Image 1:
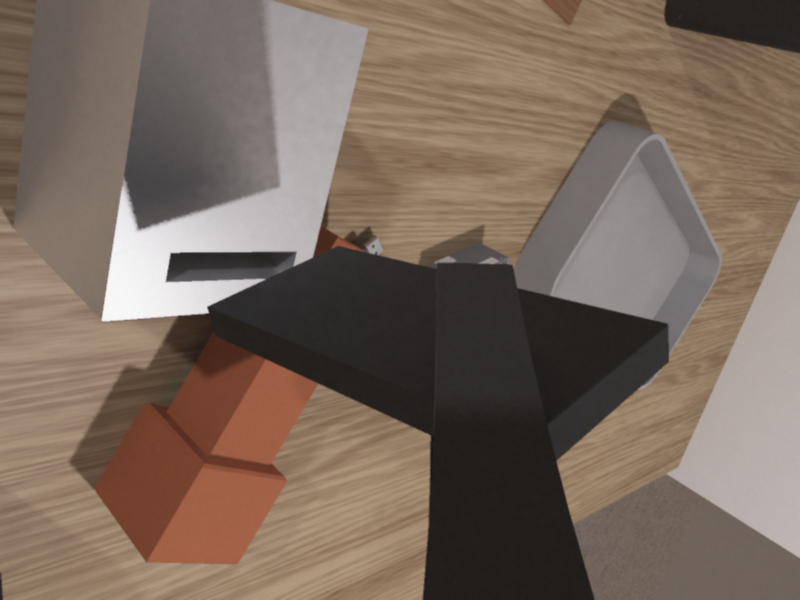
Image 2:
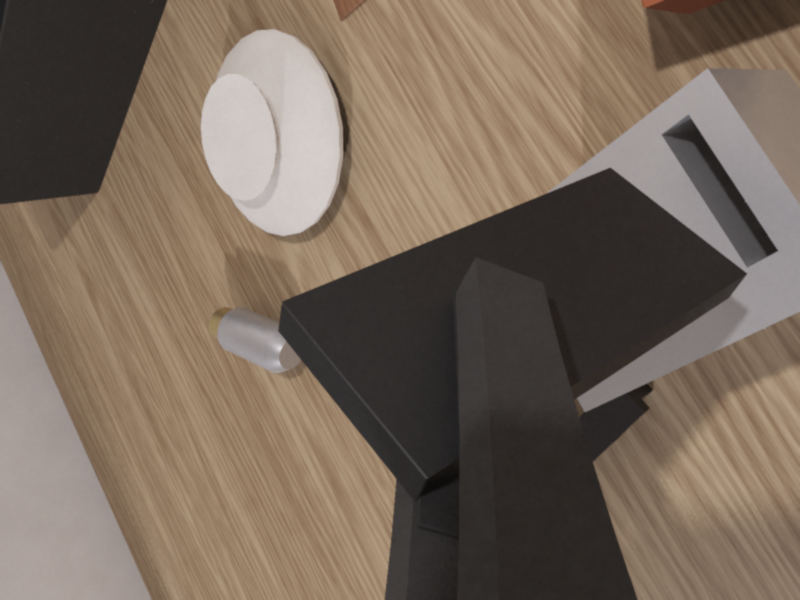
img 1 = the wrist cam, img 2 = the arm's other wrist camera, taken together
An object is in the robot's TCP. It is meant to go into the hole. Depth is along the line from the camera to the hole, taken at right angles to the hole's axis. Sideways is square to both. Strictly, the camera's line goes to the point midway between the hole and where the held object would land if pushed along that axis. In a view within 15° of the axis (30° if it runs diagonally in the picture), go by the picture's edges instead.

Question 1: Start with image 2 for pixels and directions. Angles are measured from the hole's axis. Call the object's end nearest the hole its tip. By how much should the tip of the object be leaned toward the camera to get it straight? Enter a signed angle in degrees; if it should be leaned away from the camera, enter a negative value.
-12°
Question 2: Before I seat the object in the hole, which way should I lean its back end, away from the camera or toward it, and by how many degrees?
Toward the camera, by 12 degrees.
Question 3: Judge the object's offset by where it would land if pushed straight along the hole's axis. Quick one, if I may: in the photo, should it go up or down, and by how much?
Up, 4.3 mm
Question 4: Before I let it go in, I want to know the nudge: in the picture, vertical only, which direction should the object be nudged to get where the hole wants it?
Up
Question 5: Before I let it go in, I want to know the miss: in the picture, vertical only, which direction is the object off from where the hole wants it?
Down
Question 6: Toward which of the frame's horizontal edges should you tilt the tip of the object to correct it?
Toward the bottom edge
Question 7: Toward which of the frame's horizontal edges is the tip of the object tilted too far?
Toward the top edge
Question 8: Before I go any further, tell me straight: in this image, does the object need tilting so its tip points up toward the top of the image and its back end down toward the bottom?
No
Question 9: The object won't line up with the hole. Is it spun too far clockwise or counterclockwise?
It's spun 21° too far counterclockwise.
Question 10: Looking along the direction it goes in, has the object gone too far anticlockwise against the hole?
Yes
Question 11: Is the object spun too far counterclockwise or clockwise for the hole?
Counterclockwise
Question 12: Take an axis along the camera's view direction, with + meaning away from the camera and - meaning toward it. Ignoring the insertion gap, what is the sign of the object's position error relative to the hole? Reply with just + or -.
+
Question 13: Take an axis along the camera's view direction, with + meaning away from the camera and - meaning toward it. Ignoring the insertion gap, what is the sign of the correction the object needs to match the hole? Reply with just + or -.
-
